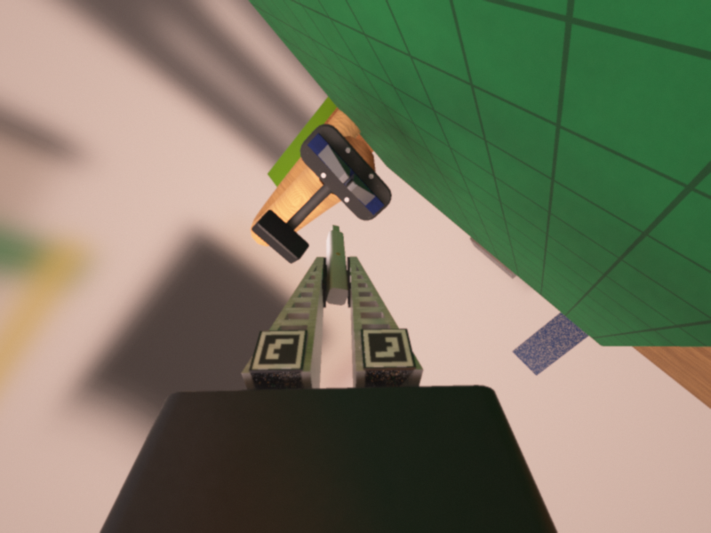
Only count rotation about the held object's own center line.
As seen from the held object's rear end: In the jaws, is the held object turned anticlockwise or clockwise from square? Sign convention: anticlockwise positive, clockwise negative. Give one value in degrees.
-15
